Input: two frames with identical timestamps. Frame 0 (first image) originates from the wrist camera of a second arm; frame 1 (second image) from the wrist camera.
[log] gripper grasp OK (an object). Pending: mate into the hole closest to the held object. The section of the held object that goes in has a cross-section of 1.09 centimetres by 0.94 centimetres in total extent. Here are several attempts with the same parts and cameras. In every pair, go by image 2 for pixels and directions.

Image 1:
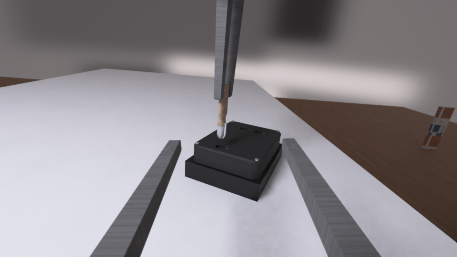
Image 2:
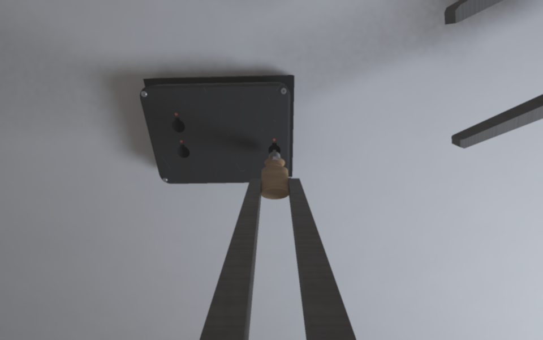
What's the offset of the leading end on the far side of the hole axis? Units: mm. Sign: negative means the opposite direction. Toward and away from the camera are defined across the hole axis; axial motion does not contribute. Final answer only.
0.0
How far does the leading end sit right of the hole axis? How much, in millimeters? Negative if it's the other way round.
0.0
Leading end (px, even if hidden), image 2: [274, 155]

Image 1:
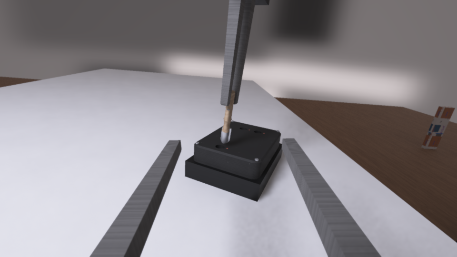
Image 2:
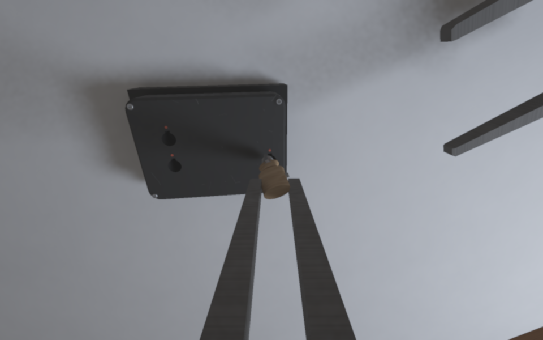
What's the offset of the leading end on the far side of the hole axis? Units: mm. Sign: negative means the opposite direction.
-3.9
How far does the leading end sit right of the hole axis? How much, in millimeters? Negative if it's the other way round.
-2.3
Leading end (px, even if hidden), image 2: [266, 159]

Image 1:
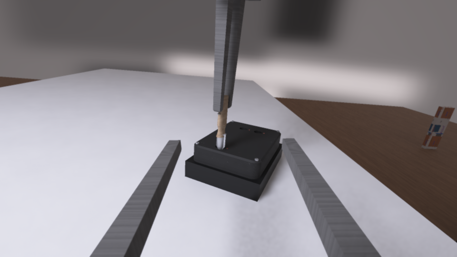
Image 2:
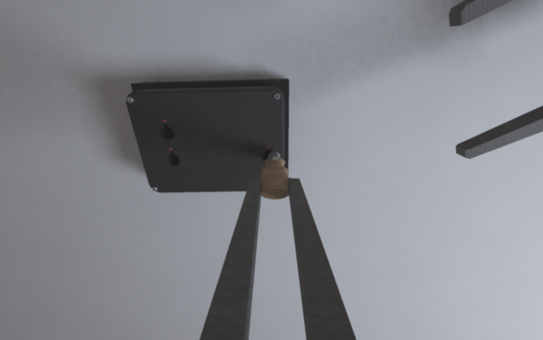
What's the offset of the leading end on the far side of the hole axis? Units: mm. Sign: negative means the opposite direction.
-2.8
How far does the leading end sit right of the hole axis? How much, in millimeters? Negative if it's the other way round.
+4.8
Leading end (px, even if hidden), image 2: [274, 155]

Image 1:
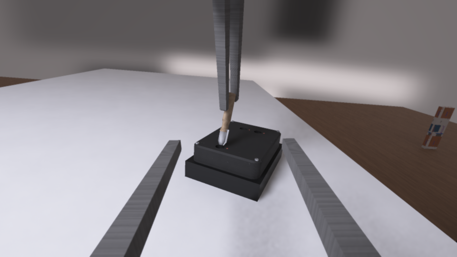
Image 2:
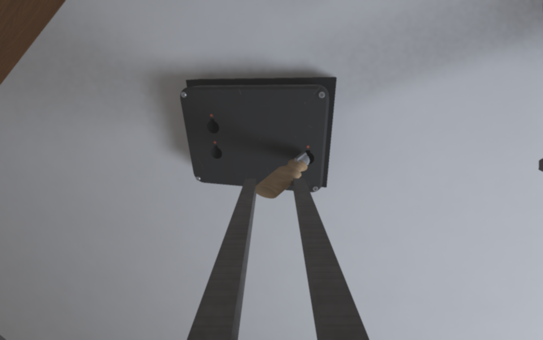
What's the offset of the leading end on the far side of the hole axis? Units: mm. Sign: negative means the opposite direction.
-0.8
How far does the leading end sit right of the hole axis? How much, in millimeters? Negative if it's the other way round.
-1.2
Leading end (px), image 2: [305, 158]
